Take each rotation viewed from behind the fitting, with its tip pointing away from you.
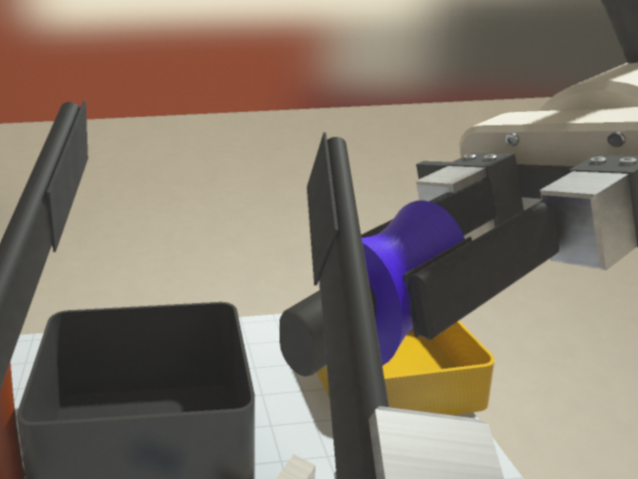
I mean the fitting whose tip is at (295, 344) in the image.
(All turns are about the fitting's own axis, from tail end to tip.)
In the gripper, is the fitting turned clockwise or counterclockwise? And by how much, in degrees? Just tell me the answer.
Counterclockwise, 15°
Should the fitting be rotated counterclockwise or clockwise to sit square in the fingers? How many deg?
Clockwise, 15°
